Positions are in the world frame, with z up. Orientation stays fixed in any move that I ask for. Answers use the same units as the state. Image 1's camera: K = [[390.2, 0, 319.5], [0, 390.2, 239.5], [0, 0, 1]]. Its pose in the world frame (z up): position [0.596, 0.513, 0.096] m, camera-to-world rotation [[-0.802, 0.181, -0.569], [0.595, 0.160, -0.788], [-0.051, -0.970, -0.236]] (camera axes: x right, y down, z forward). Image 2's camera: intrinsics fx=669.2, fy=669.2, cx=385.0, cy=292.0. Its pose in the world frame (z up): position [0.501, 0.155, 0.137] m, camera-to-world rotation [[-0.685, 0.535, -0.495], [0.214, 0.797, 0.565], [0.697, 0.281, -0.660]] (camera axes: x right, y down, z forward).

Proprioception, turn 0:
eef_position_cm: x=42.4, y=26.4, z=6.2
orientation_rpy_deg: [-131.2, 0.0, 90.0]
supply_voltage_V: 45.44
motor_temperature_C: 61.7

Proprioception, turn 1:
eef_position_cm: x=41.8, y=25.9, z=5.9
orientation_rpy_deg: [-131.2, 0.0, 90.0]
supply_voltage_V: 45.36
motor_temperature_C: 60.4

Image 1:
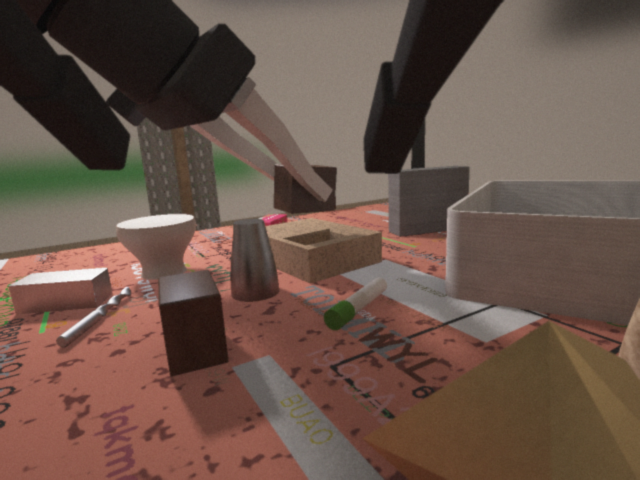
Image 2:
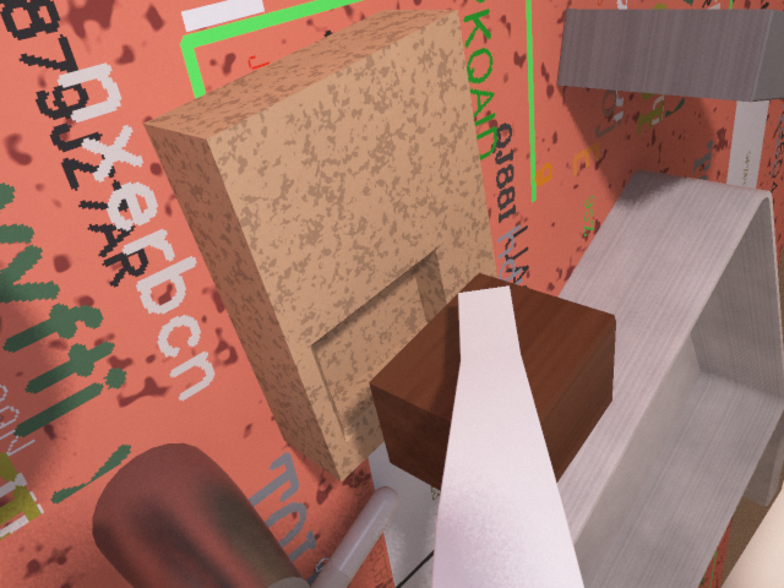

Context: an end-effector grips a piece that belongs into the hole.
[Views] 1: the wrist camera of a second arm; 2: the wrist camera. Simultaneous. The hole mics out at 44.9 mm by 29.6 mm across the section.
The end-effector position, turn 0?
x=42.4, y=26.4, z=6.2
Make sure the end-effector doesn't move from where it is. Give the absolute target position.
x=41.8, y=25.9, z=5.9
